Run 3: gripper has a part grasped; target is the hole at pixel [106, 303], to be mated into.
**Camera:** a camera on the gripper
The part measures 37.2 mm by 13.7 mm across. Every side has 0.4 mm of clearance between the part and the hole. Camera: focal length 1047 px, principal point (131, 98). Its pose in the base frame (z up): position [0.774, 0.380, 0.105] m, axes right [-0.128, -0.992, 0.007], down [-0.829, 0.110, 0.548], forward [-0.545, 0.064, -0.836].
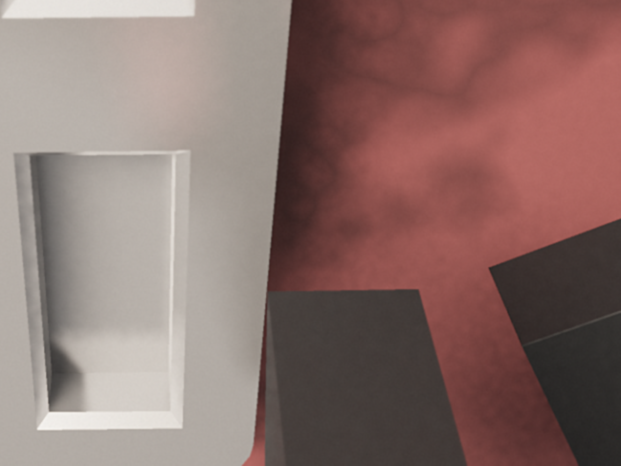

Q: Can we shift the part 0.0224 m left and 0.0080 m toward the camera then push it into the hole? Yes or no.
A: No. Swing the part's rear end 2° right, pivoting on its leading end. Roll it 3° clockwise, as seen from its rear end. Then make that move, and guide it straight in.
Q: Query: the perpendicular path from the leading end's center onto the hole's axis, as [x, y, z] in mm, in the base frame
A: [8.3, 22.3, 0.0]
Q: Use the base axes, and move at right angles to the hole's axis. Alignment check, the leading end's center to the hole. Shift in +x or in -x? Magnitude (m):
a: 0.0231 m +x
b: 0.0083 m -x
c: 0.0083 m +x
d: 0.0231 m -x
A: c
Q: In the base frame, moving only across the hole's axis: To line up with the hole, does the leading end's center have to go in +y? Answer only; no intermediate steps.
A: Yes
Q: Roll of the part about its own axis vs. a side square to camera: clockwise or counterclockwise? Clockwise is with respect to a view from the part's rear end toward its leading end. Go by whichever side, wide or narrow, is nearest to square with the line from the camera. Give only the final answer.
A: Clockwise
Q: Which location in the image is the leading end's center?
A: (332, 423)
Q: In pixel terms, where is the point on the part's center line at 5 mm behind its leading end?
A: (339, 464)
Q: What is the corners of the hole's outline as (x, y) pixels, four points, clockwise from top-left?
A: (28, 163), (176, 162), (170, 420), (48, 421)
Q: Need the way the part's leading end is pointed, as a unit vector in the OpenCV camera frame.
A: [0.04, -0.55, 0.83]
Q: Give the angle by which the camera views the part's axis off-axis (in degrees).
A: 51°
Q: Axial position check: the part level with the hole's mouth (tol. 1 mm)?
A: No
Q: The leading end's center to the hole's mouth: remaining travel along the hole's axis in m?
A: 0.0117 m
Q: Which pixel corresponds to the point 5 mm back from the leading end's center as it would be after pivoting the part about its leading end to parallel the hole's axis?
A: (341, 464)
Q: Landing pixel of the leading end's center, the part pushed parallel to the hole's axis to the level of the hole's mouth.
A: (315, 338)
